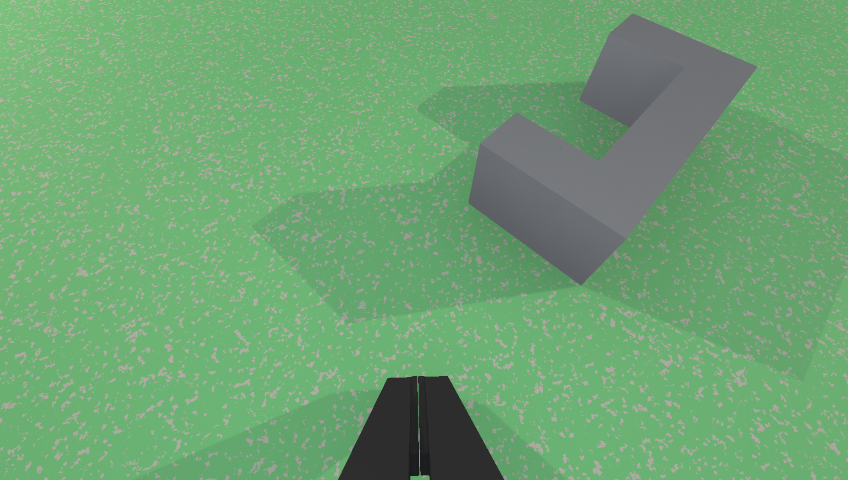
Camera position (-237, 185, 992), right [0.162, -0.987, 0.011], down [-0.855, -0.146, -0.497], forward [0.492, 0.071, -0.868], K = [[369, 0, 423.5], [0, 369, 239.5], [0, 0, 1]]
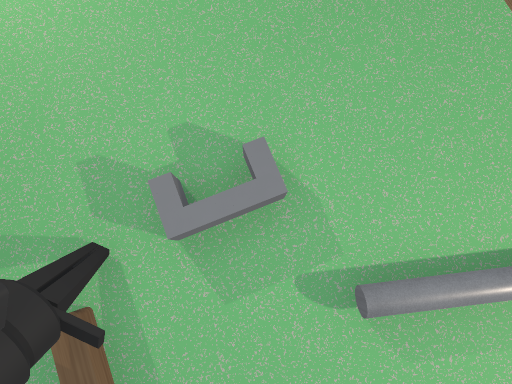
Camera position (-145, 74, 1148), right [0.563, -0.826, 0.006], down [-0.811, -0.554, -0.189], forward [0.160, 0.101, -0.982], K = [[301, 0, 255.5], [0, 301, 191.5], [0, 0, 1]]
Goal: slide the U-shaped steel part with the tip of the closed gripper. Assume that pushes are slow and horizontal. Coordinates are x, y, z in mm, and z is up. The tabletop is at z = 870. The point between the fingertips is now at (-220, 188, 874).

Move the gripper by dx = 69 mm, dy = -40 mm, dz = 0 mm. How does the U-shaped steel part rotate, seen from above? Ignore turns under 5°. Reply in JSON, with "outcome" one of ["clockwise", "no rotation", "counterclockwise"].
{"outcome": "no rotation"}
